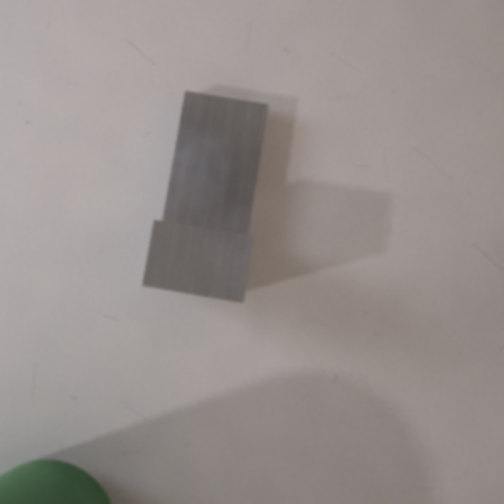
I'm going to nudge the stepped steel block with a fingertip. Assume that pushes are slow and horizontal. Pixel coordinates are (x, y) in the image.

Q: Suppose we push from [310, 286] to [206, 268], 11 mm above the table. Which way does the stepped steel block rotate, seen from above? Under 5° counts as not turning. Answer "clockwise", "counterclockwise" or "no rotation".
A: clockwise
